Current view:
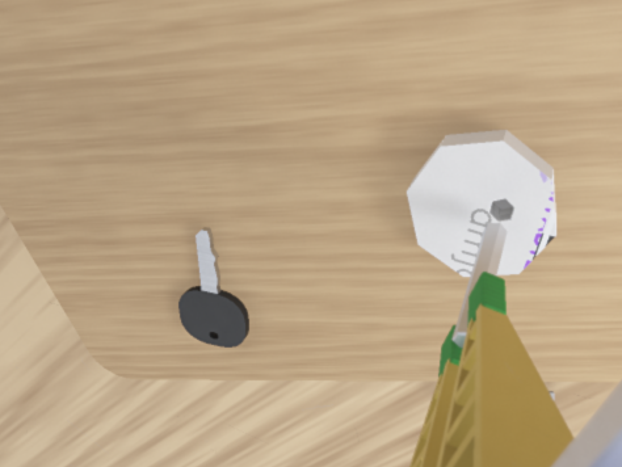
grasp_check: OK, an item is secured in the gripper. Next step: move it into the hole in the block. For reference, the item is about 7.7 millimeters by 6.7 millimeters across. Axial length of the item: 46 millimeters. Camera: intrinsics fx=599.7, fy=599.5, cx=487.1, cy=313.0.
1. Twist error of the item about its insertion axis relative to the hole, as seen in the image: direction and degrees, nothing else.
clockwise 11°
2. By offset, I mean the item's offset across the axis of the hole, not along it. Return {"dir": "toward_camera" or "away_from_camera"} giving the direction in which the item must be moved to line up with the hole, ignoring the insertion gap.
{"dir": "toward_camera"}
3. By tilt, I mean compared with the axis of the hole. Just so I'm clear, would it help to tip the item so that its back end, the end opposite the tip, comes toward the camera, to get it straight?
Yes
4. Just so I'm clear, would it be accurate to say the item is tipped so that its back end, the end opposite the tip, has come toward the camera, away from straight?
No
